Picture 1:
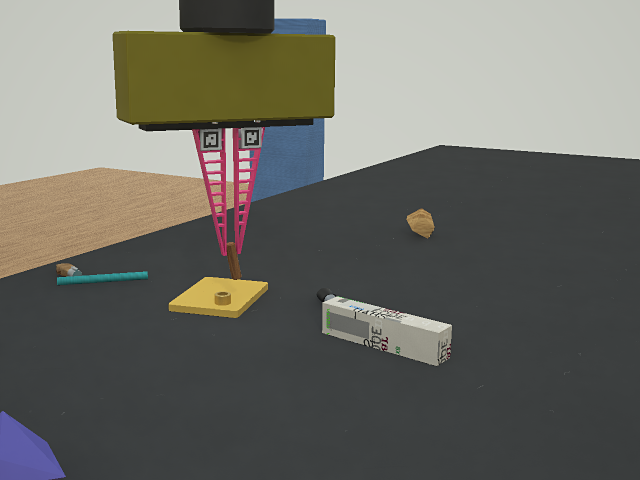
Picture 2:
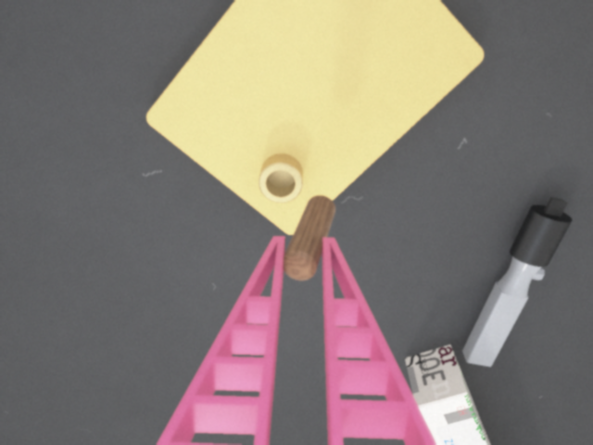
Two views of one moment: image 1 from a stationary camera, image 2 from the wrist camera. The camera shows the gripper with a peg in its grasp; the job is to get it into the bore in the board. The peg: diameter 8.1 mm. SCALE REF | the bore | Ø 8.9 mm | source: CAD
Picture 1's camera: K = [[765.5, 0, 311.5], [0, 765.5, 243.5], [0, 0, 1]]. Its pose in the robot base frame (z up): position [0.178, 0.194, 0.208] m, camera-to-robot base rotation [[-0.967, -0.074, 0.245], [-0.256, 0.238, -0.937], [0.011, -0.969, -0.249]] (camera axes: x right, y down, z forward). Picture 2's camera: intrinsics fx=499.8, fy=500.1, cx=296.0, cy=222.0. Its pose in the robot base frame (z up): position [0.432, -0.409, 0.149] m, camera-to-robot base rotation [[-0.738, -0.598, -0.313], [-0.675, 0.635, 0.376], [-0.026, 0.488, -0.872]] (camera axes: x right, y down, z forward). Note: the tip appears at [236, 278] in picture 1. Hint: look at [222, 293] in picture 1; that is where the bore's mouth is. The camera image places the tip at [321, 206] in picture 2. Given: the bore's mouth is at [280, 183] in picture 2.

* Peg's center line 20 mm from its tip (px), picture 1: [232, 255]
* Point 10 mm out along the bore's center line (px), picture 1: [222, 281]
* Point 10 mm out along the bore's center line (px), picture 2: [278, 199]
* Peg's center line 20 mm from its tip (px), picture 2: [307, 244]
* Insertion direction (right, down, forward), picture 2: [0.03, -0.49, 0.87]
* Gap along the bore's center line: 12 mm
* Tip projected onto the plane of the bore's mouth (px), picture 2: [320, 188]
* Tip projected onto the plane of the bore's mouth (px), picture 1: [237, 292]
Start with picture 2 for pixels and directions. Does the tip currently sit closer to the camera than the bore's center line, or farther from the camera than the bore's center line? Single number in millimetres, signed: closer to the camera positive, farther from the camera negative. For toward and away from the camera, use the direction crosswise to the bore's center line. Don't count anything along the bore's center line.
-1
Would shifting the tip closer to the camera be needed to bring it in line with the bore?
Yes
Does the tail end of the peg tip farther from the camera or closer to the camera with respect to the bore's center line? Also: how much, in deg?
0°
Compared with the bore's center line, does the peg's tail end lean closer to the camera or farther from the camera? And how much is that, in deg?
0°
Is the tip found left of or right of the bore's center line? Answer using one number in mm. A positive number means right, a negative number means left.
+12
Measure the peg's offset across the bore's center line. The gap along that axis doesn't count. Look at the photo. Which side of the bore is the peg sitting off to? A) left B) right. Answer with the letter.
B
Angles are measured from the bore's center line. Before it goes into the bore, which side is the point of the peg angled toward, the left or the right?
It's angled toward the right.
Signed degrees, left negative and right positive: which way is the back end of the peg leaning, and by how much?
-11°
